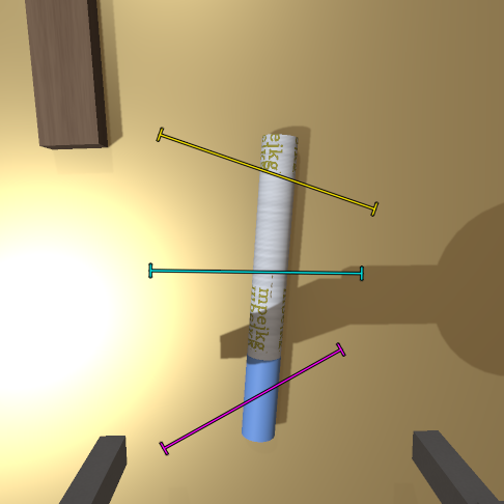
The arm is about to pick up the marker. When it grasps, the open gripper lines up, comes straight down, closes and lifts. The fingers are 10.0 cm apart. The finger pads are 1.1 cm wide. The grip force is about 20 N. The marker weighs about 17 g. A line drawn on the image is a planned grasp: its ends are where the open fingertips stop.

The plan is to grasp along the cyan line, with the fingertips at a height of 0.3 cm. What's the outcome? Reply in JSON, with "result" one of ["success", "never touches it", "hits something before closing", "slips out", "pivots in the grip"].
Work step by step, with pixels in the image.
Open fingertips: (150, 270) and (361, 273)
Way in: clear.
The fingers overlap it by 1.3 cm from their tips.
Width at the pads: 1.5 cm
Once gripped, the pads press on it head-on.
Weight: about 17 g
Center of mass: (268, 293), 0.9 cm horizontally from the middle of where it's gripped
The pads can hold that.
Answer: {"result": "success"}
